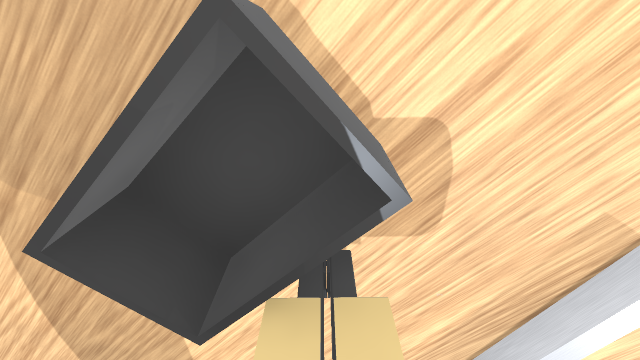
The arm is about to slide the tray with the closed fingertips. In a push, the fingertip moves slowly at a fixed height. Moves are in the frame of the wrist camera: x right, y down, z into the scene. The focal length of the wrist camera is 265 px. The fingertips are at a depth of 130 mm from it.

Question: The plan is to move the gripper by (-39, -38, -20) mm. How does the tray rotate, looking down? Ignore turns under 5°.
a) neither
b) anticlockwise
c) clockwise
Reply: c
